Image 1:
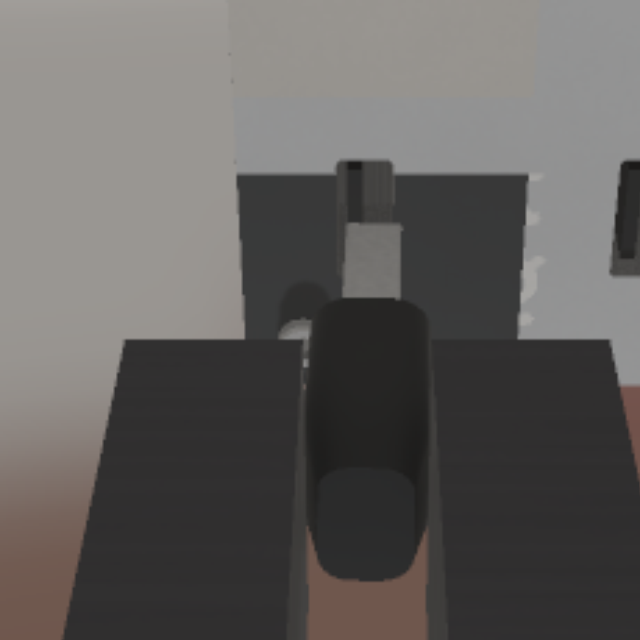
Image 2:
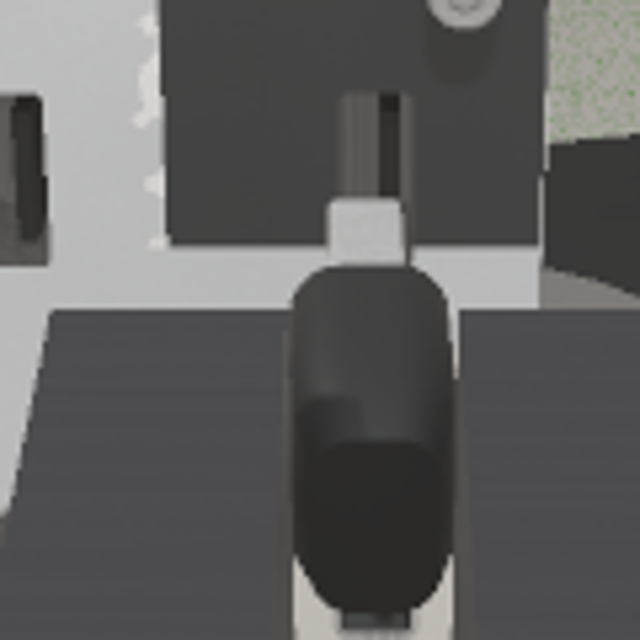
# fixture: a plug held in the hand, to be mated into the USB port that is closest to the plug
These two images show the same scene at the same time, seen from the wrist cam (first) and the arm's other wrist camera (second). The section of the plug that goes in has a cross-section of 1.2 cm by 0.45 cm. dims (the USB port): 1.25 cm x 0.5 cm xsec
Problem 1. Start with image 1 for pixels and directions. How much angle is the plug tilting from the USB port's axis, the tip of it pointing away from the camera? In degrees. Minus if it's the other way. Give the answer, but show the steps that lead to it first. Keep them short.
If it were straight, the plug would be seen about 36° from end-on
It's seen about 34° from end-on
Its tail end leans 36 - 34 = 2° nearer to the camera, so its tip points further from the camera
Final answer: 2

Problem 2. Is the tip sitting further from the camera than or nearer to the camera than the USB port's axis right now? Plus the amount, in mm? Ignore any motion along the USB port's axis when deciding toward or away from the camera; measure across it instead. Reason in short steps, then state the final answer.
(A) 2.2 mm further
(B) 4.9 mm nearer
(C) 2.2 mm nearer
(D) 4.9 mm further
Image 1: tip at (373, 282), USB port at (364, 220)
Image 2: tip at (364, 286), USB port at (376, 182)
Let g be the gap along the axis, d the offset away from image 1's camera, and s the offset to the right in image 1
s ≈ 0.8 mm
In image 1 it looks 5.2 mm out along the axis: 0.56 g + 0.83 d = 5.2
In image 2 it looks 6.6 mm out along the axis: 0.36 g - 0.93 d = 6.6
Solving: g = 12.6 mm, d = -2.2 mm
Final answer: C
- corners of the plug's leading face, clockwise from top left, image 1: (346, 221), (401, 222), (399, 341), (347, 340)
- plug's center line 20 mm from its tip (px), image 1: (368, 432)
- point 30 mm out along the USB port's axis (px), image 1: (364, 437)
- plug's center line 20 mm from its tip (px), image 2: (371, 433)
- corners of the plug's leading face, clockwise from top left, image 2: (328, 199), (400, 199), (399, 370), (330, 370)
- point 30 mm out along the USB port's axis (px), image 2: (377, 369)
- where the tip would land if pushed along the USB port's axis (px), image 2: (365, 213)
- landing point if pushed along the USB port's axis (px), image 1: (373, 198)

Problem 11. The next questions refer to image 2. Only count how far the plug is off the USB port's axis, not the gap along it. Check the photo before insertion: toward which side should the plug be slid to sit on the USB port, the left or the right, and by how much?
The right, 0.8 mm

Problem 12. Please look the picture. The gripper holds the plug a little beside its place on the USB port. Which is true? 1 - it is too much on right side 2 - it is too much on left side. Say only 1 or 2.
2

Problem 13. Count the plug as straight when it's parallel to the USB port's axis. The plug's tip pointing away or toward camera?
toward

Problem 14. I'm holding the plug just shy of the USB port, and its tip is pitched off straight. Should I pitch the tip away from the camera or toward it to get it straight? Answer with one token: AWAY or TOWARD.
AWAY
